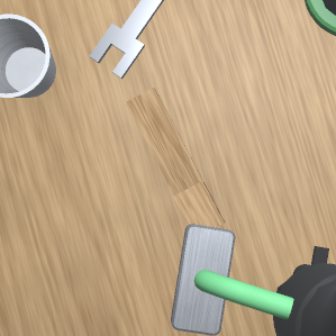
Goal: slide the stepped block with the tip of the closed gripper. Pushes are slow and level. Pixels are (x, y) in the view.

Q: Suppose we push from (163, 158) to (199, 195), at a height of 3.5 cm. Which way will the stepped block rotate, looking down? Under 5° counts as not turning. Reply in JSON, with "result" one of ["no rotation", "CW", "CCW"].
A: {"result": "no rotation"}
